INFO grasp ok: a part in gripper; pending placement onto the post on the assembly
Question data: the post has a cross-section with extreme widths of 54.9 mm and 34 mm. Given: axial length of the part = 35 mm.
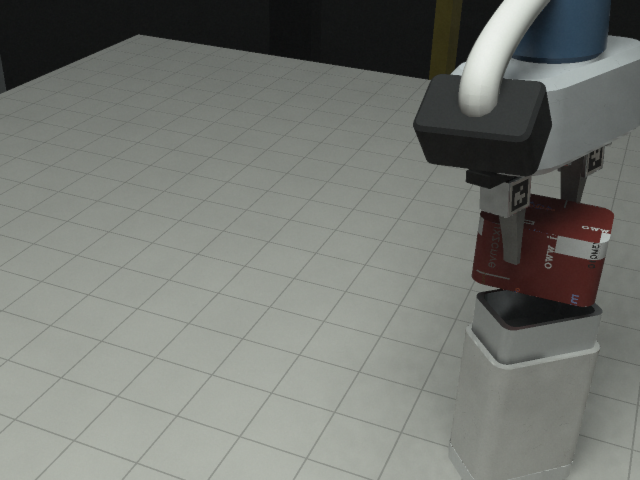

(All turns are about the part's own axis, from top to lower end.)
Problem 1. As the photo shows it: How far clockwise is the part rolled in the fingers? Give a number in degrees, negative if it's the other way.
-24

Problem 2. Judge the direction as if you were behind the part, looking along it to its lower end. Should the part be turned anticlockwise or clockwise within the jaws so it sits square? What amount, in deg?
24 degrees clockwise

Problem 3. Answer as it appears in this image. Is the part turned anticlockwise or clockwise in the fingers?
Anticlockwise

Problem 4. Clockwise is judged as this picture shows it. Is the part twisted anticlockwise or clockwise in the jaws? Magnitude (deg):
24 degrees anticlockwise
